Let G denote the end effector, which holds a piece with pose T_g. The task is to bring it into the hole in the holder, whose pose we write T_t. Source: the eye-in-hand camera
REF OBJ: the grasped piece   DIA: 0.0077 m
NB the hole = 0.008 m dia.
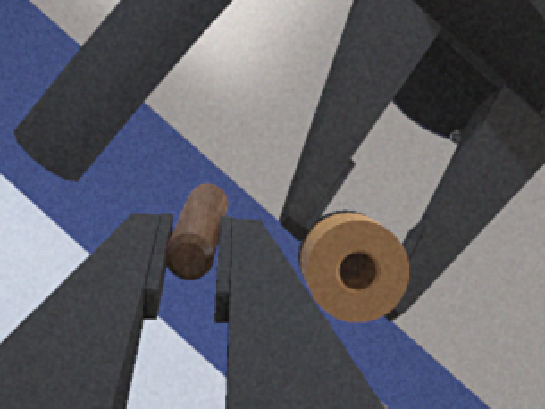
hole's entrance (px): (358, 271)
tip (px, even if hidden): (208, 201)
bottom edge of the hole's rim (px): (358, 290)
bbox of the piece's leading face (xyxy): [194, 187, 222, 215]
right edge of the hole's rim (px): (377, 271)
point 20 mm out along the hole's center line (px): (372, 288)
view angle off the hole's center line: 12°
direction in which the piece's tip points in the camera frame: [0.03, -0.22, 0.98]
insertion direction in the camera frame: [-0.03, -0.06, 1.00]
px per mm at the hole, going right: 4.8
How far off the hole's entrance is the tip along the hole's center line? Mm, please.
Unclear when looking along the axis: about 0 to 18 mm. A look from the side would help.
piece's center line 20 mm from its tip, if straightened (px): (205, 211)
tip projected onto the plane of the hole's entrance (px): (209, 197)
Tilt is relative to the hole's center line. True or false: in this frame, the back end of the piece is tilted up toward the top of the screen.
False
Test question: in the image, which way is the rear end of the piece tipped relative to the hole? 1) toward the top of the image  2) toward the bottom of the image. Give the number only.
2
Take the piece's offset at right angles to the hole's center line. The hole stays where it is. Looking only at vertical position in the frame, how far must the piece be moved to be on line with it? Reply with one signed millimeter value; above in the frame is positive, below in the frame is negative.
-16 mm
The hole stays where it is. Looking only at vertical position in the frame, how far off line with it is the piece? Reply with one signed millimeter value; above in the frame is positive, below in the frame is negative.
+16 mm
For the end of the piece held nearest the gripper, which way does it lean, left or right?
left
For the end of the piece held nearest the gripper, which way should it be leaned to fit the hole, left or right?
right
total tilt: 10°
